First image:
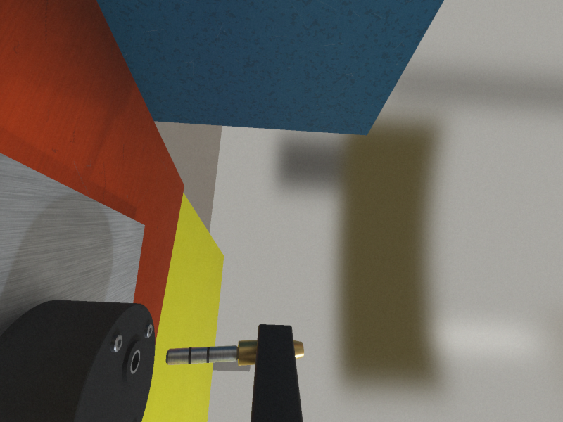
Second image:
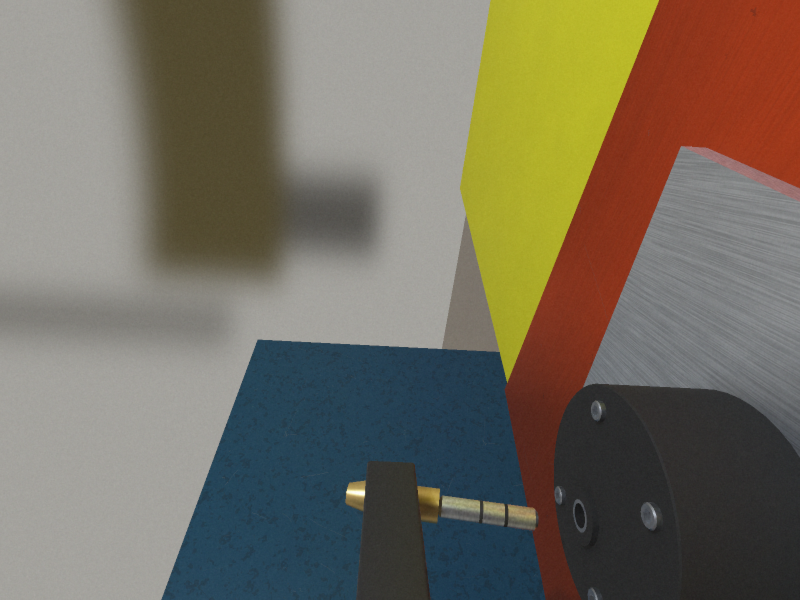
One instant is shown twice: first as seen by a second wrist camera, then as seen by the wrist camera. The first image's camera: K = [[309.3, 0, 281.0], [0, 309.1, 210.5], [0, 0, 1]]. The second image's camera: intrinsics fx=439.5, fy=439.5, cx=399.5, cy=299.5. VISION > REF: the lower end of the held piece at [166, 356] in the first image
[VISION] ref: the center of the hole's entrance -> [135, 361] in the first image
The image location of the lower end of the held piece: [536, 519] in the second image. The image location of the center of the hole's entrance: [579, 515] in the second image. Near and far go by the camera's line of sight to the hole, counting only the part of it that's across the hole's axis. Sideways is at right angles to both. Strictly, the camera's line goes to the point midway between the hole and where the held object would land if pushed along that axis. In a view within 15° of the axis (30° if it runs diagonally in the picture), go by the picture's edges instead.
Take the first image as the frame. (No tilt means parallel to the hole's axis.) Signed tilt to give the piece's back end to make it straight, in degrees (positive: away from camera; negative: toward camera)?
-7°
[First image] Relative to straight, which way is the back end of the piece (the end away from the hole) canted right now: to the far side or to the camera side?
Far side
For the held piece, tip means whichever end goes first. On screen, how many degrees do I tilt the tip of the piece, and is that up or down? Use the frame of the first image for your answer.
5°, up
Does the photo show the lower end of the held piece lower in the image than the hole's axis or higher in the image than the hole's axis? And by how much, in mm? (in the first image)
Higher, 2.2 mm
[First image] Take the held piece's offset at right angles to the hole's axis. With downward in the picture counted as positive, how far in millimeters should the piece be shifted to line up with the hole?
+2.2 mm
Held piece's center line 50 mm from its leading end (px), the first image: [283, 350]
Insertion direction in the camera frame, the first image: [-1.00, -0.06, -0.04]
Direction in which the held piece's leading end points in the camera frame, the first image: [-0.98, -0.03, -0.19]
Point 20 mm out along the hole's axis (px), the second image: [514, 513]
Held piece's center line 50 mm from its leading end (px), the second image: [375, 497]
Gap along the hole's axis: 12.8 mm
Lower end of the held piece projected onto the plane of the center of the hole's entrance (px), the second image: [578, 521]
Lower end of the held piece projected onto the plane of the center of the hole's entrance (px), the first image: [135, 355]
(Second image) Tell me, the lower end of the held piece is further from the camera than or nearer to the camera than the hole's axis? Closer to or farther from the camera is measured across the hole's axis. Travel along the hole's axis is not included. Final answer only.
Further
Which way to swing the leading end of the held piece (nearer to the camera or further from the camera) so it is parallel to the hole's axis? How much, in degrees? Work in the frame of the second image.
Further, 7°
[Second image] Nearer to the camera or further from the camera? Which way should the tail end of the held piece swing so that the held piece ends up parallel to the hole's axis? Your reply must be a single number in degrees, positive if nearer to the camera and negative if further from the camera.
+7
